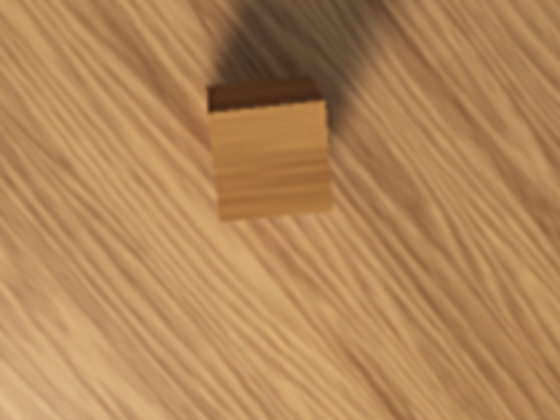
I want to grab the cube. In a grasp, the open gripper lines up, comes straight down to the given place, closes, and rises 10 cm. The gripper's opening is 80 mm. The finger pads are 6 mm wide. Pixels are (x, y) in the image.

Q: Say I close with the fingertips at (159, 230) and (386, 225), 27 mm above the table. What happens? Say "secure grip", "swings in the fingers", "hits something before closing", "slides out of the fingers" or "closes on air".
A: closes on air
